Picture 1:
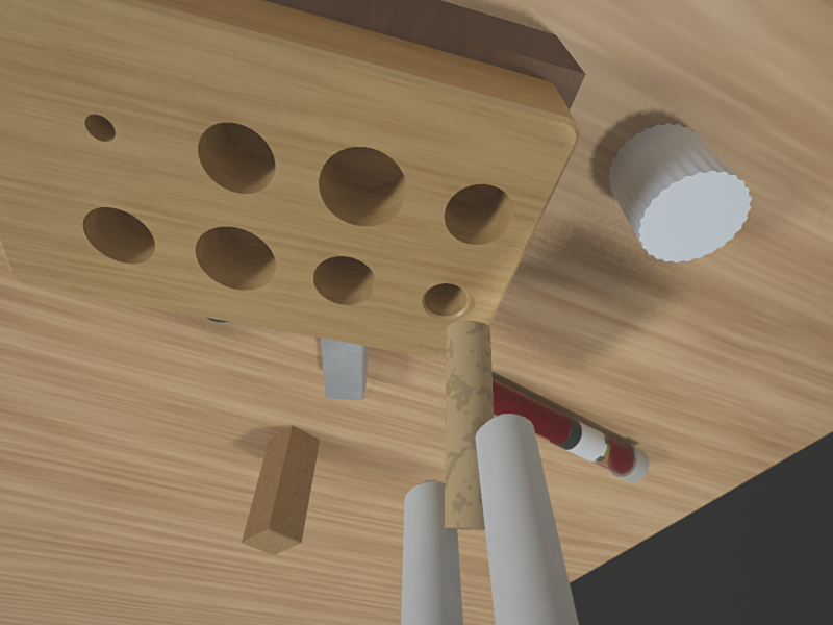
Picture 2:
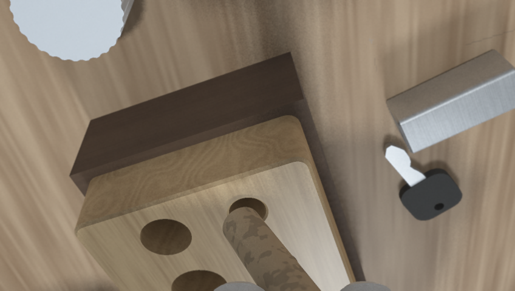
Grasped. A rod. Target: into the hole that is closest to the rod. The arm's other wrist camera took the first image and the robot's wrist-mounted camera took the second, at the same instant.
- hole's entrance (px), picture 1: (445, 301)
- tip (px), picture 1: (468, 329)
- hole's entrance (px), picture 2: (247, 213)
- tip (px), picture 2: (241, 224)
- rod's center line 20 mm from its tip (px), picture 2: (276, 272)
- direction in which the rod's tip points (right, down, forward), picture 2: [-0.40, -0.37, 0.84]
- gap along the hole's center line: 8 mm
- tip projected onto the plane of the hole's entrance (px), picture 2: (239, 201)
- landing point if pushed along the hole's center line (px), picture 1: (465, 304)

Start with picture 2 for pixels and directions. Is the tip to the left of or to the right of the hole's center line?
left

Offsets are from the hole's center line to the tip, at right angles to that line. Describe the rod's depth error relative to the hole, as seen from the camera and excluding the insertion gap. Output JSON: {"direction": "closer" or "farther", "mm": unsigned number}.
{"direction": "closer", "mm": 4}

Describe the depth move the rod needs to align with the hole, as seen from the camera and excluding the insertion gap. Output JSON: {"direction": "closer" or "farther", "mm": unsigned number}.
{"direction": "farther", "mm": 4}

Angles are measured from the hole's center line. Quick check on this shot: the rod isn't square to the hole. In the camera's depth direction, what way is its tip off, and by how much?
Away from the camera, 11°

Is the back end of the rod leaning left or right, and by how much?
Right, 20°
